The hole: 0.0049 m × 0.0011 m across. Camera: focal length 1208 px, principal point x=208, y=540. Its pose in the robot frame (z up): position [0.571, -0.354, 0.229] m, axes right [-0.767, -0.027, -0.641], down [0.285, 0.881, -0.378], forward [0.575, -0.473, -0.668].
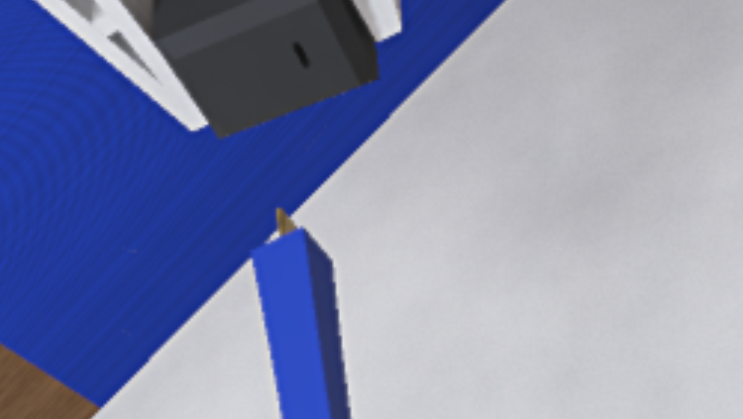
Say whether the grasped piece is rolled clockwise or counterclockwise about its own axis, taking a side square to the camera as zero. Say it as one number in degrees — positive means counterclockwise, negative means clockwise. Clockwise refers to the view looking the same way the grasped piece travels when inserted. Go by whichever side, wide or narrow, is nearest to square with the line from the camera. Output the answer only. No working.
23

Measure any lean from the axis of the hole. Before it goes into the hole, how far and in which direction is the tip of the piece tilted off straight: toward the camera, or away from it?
2° away from the camera

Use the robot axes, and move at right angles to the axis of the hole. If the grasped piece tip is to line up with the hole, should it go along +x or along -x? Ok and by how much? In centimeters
0.41 cm -x

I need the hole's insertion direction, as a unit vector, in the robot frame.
[0.00, -1.00, 0.07]

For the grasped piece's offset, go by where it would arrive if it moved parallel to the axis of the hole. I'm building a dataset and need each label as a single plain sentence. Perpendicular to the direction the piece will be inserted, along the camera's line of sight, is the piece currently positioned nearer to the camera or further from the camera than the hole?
It is positioned further from the camera.

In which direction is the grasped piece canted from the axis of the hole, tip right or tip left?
left

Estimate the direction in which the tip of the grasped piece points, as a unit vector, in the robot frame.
[0.08, -0.99, 0.08]

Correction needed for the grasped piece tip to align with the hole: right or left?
right

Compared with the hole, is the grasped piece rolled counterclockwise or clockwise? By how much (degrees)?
5° counterclockwise

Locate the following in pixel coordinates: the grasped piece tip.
x=286, y=218

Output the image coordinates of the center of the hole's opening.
x=301, y=55

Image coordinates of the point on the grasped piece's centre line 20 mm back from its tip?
x=305, y=343

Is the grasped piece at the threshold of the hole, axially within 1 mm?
no

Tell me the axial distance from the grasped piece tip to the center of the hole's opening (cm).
2.55

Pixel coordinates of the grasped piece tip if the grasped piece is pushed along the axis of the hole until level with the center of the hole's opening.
x=278, y=71
